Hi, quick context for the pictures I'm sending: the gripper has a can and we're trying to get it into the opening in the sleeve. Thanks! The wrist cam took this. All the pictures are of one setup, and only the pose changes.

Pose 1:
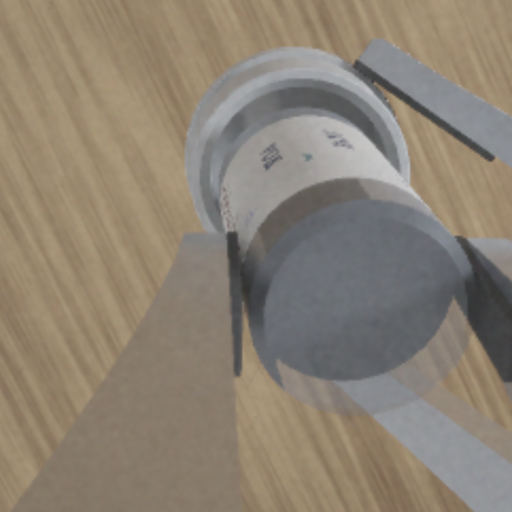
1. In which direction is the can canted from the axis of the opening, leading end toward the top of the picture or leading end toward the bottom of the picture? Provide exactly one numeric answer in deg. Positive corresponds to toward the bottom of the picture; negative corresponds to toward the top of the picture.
-2
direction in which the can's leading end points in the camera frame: [-0.05, -0.25, 0.97]

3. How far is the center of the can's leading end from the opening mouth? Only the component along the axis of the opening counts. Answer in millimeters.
Unclear from nearly end-on: about 0 to 16 mm. A look from the side would settle it.

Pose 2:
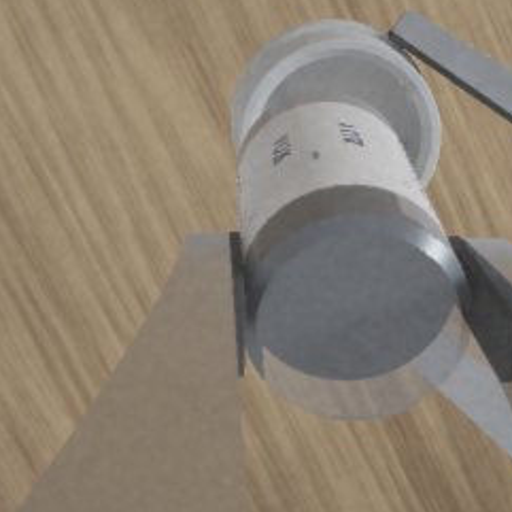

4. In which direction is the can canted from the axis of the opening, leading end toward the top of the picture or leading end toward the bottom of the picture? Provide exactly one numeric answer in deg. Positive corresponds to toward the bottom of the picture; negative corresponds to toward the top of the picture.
-5
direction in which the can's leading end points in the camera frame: [0.02, -0.33, 0.94]

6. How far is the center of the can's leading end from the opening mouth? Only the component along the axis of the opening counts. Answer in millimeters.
Unclear from nearly end-on: about 13 to 39 mm. A look from the side would settle it.

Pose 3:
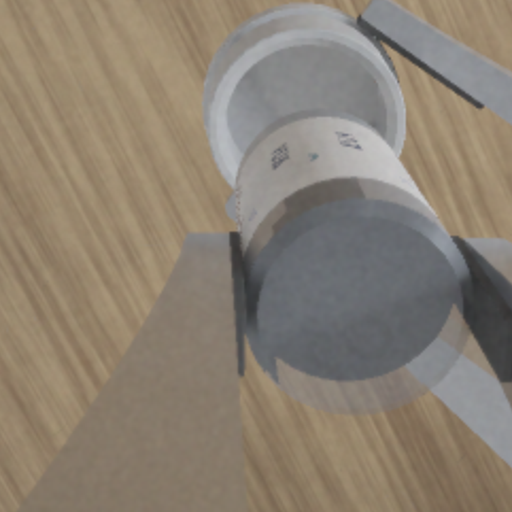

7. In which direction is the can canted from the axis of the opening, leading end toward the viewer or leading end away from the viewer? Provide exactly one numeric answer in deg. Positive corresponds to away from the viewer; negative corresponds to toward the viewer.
4
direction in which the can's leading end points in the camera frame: [0.01, -0.24, 0.97]
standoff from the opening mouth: 30 mm

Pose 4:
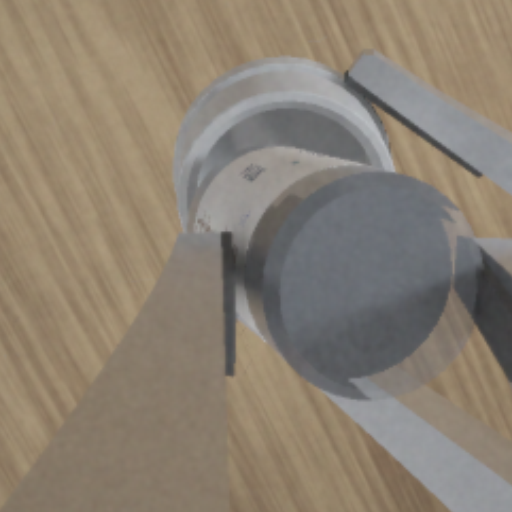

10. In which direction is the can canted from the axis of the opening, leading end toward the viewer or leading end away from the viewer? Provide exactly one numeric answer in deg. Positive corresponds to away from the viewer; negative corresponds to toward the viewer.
12
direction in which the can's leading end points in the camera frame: [-0.18, -0.08, 0.98]
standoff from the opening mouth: 5 mm

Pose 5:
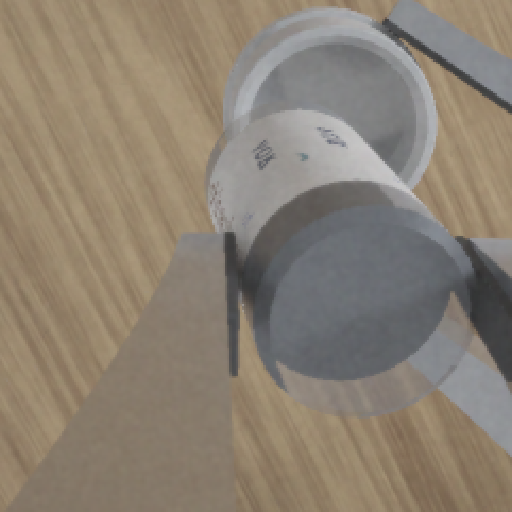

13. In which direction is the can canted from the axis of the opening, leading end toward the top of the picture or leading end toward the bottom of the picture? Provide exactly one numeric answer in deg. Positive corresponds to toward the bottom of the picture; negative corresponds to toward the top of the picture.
-2
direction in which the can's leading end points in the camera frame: [-0.10, -0.28, 0.95]

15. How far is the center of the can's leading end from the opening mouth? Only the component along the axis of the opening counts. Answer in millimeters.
Unclear from nearly end-on: about 9 to 34 mm. A look from the side would settle it.

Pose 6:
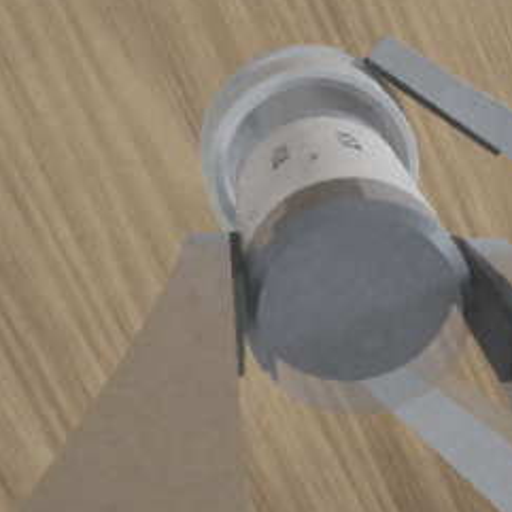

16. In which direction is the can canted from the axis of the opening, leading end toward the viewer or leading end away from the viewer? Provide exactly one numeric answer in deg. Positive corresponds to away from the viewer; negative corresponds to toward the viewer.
0
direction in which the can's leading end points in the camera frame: [0.01, -0.24, 0.97]
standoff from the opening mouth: 11 mm
